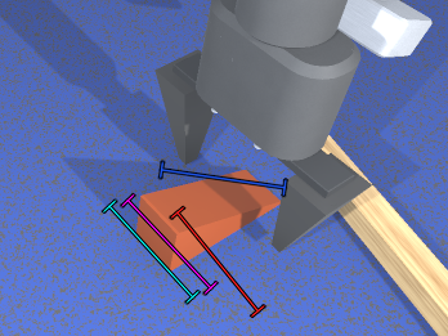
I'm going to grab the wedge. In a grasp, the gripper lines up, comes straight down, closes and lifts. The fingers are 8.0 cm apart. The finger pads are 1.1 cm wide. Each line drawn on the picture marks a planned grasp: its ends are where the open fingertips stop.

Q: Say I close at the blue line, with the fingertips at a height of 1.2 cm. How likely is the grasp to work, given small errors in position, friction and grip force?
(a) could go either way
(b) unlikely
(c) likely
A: b
